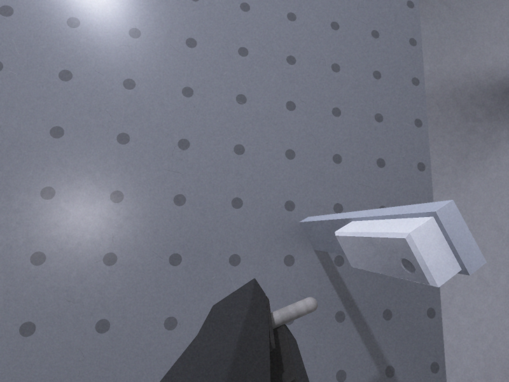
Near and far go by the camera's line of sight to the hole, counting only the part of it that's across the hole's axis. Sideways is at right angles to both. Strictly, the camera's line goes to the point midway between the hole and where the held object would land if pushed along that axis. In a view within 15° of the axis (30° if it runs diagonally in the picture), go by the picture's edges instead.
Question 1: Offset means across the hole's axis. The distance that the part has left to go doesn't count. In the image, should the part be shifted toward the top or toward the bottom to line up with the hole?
Toward the bottom
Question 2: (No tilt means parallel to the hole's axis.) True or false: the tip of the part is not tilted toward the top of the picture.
True
